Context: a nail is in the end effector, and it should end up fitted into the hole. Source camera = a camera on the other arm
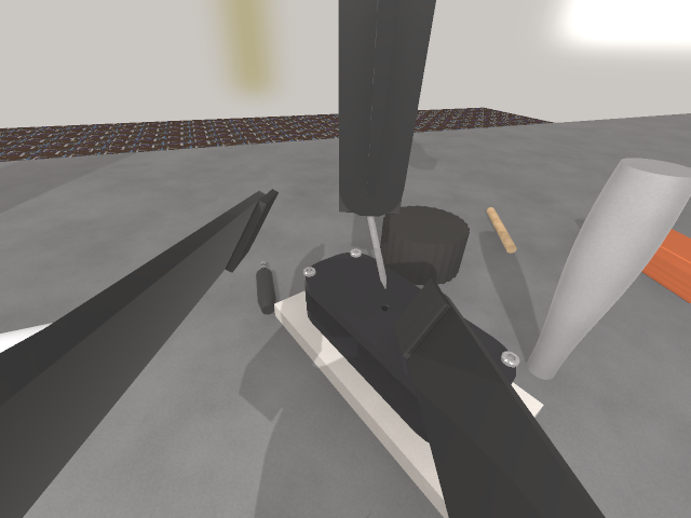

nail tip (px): (385, 288)
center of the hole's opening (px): (385, 307)
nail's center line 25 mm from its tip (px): (372, 227)
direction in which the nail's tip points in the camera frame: [0.22, 0.96, 0.18]
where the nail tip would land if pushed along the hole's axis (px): (382, 309)
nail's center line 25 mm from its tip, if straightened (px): (392, 233)
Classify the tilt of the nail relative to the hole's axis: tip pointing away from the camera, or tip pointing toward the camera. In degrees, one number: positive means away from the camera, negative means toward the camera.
-20
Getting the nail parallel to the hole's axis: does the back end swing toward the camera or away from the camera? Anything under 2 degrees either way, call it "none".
toward
